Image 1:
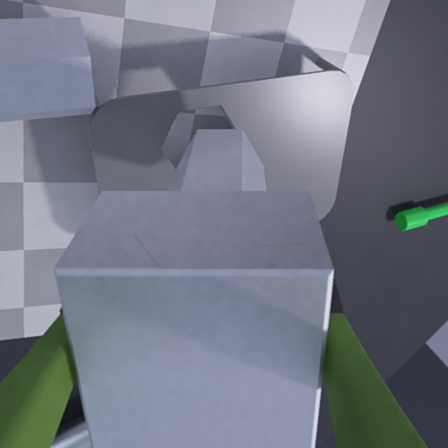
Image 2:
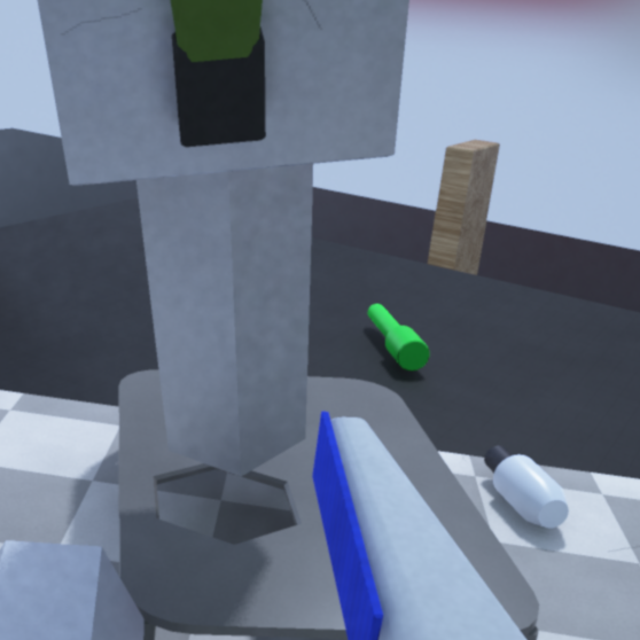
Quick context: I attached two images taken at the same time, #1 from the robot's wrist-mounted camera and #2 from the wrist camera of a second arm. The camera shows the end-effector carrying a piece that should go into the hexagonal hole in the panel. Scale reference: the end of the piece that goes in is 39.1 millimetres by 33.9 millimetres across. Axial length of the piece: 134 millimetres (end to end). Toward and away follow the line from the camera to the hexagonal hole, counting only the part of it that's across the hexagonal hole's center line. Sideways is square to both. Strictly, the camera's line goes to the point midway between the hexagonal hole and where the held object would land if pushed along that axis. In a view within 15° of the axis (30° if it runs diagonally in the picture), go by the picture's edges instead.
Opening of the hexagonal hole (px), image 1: x=200, y=143
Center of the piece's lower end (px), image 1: x=220, y=165
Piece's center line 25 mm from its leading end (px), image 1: x=218, y=186
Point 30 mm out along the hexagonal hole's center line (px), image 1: x=223, y=172
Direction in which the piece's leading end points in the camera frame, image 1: [0.01, -0.48, 0.88]
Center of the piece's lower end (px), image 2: x=233, y=414
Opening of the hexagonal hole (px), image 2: x=224, y=499
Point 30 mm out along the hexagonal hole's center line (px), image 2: x=235, y=393
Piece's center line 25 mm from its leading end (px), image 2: x=229, y=345
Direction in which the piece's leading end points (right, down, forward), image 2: [0.08, 0.75, 0.66]
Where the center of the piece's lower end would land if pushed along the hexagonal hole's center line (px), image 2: x=224, y=496
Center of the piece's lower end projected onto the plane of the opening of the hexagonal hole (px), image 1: x=202, y=143
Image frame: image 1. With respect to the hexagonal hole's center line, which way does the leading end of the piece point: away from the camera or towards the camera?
Away
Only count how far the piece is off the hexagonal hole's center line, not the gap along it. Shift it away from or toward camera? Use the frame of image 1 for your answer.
Toward
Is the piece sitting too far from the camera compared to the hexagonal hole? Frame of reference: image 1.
Yes
